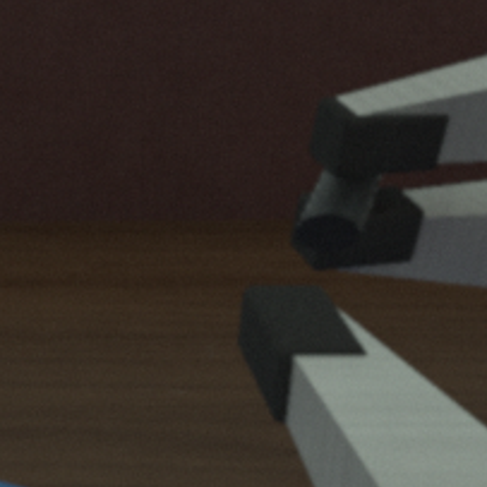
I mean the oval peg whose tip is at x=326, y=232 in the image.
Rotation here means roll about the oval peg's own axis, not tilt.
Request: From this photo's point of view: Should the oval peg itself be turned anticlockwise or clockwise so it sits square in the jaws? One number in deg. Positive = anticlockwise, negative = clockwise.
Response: -22

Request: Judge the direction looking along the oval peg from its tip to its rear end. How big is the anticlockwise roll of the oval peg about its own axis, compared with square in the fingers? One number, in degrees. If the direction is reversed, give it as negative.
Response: 22

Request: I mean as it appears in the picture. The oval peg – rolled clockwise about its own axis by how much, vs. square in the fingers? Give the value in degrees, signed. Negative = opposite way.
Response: -22

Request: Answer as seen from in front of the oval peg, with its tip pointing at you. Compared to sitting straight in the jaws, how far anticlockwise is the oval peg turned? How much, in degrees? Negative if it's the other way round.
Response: 22
